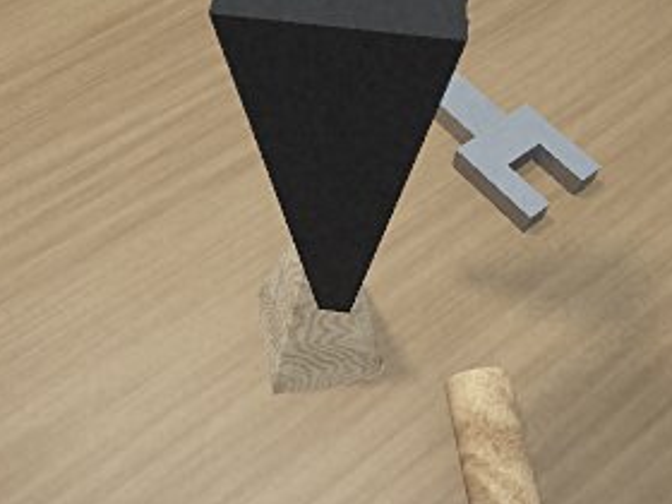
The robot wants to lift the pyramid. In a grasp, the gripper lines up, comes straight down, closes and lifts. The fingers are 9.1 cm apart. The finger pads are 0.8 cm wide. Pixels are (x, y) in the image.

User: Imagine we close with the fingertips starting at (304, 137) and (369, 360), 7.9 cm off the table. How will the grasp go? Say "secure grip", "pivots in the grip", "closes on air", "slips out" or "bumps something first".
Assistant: secure grip
